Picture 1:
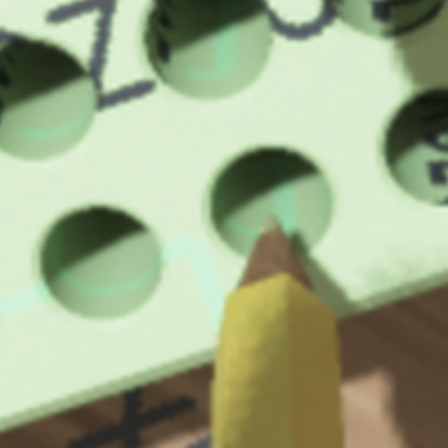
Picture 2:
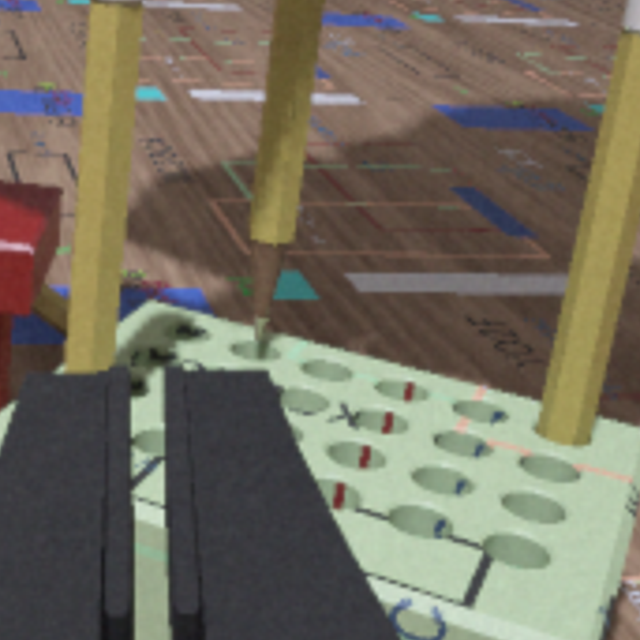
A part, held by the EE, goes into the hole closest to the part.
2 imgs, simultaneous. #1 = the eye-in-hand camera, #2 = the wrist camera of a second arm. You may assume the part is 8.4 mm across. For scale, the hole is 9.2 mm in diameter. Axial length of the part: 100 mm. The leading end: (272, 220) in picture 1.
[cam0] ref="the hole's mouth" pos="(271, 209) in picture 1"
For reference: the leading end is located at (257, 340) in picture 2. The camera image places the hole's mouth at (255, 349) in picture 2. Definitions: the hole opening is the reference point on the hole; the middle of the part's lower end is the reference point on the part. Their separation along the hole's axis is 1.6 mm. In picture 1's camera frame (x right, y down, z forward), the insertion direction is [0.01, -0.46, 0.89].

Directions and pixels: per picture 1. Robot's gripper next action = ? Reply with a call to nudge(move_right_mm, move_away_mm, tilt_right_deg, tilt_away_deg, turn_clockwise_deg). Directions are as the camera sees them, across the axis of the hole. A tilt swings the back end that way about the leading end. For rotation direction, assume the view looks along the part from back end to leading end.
nudge(0.0, -0.2, 0, 0, 0)
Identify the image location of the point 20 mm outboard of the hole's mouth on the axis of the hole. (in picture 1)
(273, 318)
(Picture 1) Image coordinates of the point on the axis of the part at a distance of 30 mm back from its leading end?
(276, 397)
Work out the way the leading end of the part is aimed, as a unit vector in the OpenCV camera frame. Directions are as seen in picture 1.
[0.01, -0.46, 0.89]
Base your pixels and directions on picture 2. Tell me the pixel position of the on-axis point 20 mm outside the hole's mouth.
(268, 244)
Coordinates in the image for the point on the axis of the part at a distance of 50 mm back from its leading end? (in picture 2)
(291, 65)
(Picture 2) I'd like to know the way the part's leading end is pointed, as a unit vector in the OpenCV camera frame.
[-0.08, 0.93, 0.35]
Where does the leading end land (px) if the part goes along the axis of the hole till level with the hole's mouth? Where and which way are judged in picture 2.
(256, 348)
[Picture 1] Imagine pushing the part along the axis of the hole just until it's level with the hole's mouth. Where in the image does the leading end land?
(272, 212)
